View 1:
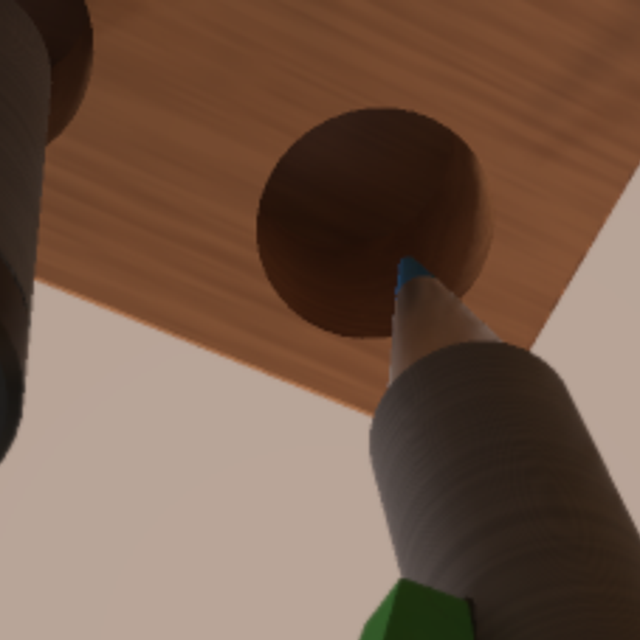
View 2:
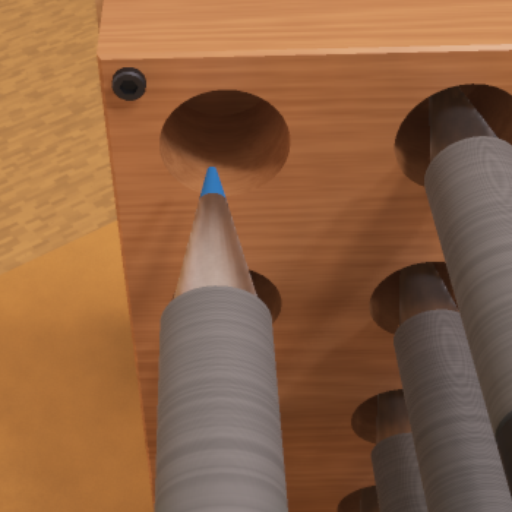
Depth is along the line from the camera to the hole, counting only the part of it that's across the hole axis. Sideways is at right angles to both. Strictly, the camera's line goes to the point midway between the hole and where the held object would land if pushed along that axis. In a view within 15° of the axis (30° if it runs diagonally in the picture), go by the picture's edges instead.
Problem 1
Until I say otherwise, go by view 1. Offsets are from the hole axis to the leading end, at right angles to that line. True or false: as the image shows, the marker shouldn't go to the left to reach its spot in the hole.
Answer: False
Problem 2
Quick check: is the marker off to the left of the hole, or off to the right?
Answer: It's off to the right.
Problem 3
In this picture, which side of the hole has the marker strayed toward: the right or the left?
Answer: It has strayed toward the right.
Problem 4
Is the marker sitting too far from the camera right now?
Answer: Yes
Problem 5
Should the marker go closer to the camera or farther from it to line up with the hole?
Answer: Closer
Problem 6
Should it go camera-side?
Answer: Yes.
